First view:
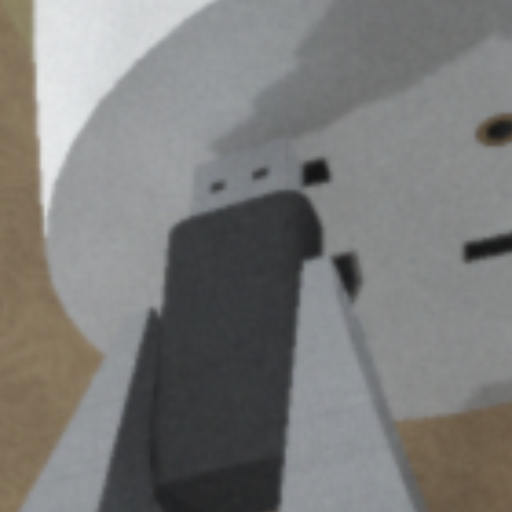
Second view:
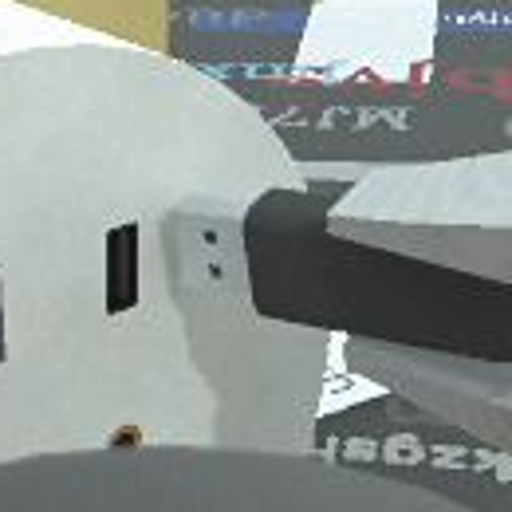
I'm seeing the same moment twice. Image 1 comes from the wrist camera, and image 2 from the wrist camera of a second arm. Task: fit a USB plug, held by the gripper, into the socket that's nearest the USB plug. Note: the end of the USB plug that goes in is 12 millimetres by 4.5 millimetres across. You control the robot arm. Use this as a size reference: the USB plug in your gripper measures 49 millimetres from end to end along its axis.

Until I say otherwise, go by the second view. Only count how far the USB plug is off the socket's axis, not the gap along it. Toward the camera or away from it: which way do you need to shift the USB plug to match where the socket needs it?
Toward
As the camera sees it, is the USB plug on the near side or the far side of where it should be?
the far side
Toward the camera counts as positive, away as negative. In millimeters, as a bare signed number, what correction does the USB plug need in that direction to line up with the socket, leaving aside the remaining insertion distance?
5
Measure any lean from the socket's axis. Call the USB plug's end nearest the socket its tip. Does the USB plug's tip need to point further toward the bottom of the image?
No
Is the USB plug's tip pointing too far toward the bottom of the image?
Yes
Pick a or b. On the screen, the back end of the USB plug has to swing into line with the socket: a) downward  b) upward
a
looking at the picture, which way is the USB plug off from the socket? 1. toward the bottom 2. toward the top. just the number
2
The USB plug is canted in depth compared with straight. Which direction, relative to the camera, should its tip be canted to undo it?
Away from the camera
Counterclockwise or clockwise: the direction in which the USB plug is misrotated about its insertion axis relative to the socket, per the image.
counterclockwise
